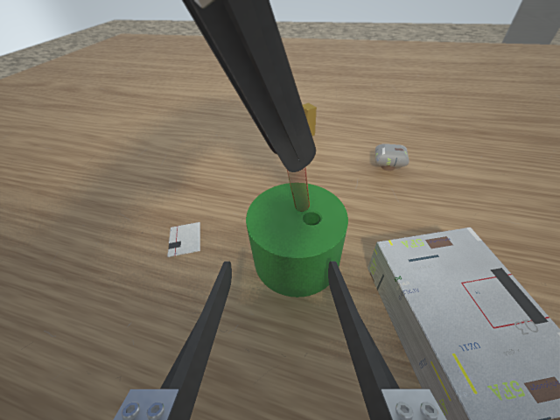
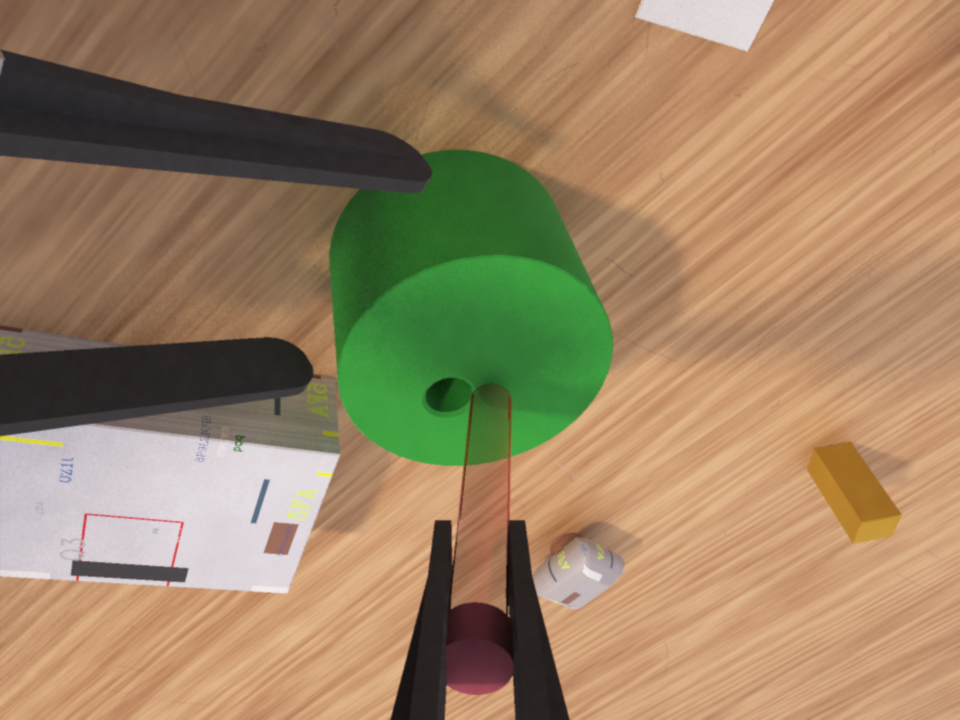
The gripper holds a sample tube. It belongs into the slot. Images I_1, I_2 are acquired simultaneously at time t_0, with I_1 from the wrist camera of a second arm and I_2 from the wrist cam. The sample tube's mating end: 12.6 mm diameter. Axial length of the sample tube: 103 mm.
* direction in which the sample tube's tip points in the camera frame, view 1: [0.15, 0.43, 0.89]
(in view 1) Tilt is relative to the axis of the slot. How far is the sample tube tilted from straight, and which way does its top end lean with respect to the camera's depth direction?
18 degrees, top end toward the camera
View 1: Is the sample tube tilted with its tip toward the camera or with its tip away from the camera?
It's tilted 18° with its tip away from the camera.
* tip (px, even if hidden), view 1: (302, 205)
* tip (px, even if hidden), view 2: (491, 400)
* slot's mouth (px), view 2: (449, 397)
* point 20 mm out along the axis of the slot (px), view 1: (312, 199)
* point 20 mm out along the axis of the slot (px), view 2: (459, 445)
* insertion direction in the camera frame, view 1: [0.04, 0.70, 0.72]
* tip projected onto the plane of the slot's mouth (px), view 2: (488, 390)
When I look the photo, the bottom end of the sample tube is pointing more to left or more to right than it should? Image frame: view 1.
right
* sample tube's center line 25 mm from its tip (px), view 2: (488, 445)
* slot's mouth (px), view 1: (311, 217)
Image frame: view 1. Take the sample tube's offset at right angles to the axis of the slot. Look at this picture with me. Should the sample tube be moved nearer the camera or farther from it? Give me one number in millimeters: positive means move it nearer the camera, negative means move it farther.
+9 mm
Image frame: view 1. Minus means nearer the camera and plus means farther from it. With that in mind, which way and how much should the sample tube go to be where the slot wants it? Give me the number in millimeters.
-9 mm
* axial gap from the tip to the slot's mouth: 5 mm
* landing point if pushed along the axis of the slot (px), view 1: (302, 209)
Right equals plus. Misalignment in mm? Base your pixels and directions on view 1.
-8 mm
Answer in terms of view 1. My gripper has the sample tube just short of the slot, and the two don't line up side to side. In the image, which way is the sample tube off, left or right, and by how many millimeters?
Left, 8 mm
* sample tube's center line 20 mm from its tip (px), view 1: (300, 193)
